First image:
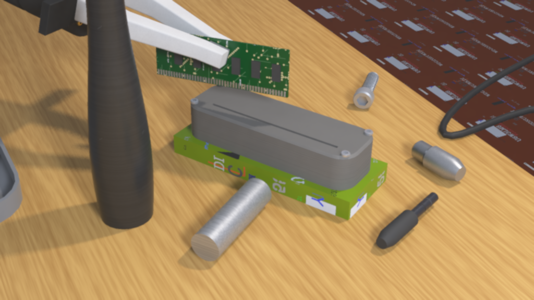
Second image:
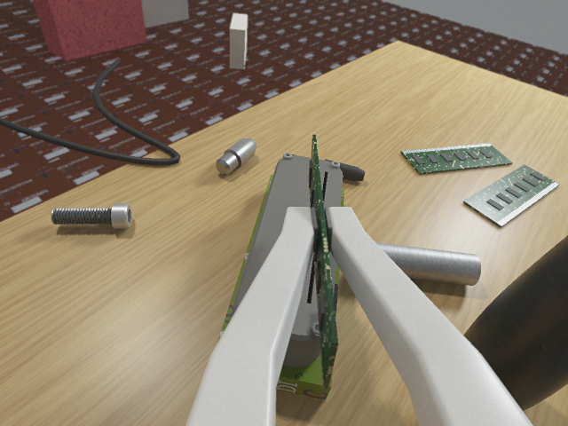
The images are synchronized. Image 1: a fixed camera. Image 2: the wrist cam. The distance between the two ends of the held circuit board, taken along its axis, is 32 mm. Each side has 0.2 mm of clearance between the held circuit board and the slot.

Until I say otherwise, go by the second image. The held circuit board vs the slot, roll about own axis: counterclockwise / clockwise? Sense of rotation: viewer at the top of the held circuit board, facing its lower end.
Counterclockwise
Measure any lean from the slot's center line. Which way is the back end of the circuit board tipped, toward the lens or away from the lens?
Toward the lens
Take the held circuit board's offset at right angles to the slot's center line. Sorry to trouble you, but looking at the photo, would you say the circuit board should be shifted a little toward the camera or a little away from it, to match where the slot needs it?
away
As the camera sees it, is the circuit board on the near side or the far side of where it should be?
the near side
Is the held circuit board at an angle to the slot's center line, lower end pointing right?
Yes
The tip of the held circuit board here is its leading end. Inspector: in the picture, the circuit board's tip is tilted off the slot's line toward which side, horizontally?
Right
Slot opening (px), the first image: (272, 124)
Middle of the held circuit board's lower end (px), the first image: (220, 85)
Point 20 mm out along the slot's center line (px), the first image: (272, 97)
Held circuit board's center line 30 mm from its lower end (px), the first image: (220, 41)
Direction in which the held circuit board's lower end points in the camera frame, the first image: [-0.02, 0.90, 0.44]
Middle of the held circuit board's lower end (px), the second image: (316, 266)
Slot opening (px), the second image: (319, 225)
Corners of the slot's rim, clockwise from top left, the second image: (324, 173), (327, 174), (311, 299), (307, 298)
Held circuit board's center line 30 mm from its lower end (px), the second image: (321, 215)
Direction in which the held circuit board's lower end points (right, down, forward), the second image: [0.00, 0.70, 0.71]
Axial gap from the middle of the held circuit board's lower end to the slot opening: 16 mm
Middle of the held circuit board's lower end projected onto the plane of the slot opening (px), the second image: (310, 289)
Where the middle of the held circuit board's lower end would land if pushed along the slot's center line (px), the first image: (221, 106)
